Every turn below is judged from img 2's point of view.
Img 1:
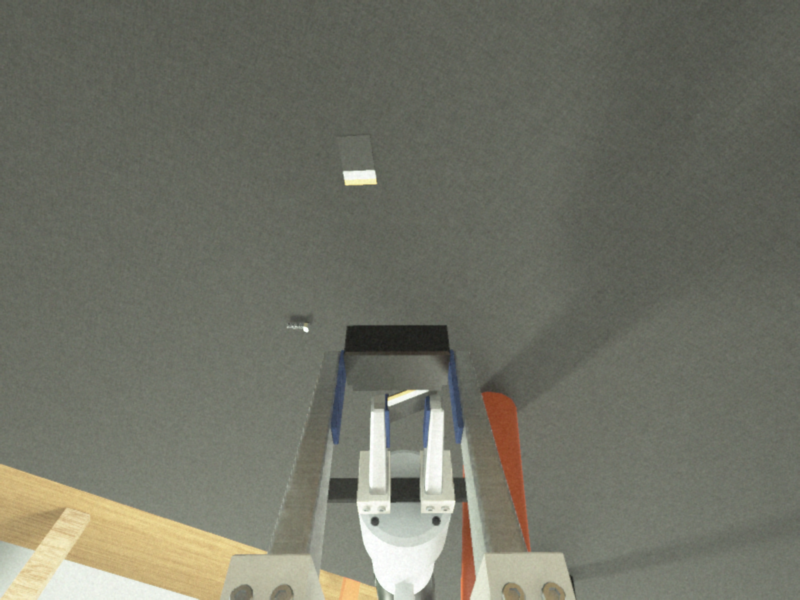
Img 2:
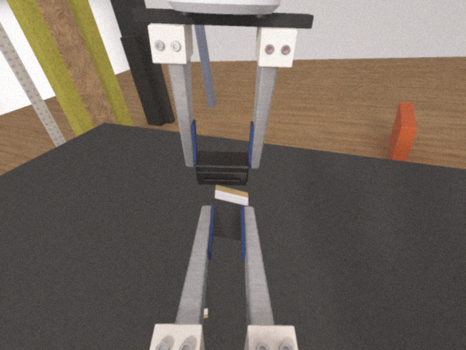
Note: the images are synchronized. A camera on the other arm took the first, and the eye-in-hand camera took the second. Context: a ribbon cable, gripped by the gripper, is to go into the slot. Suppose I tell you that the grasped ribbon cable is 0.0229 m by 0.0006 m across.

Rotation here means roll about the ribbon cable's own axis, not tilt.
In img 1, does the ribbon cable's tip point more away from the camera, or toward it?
Toward
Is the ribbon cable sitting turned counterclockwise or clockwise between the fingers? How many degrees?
Clockwise, 22°
